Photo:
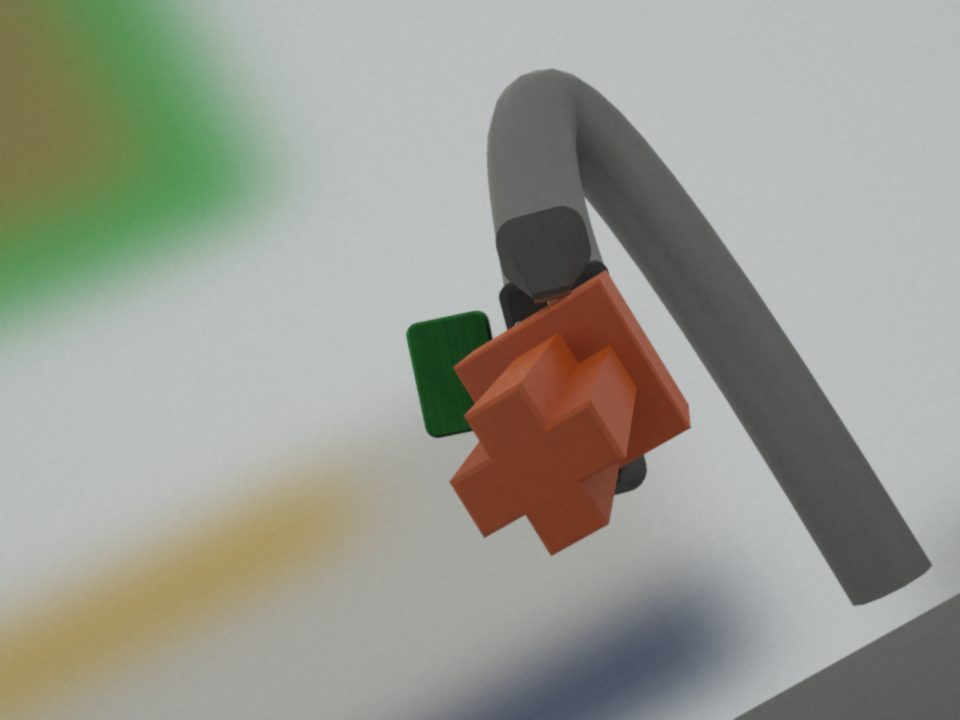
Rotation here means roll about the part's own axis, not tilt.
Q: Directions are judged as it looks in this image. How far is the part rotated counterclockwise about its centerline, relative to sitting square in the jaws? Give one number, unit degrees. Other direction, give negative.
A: 17
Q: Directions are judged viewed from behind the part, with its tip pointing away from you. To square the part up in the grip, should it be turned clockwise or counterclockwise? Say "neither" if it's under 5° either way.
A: Counterclockwise
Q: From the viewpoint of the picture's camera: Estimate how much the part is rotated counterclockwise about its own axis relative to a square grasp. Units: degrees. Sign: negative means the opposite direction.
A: 17
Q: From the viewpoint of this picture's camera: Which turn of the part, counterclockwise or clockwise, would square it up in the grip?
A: Clockwise
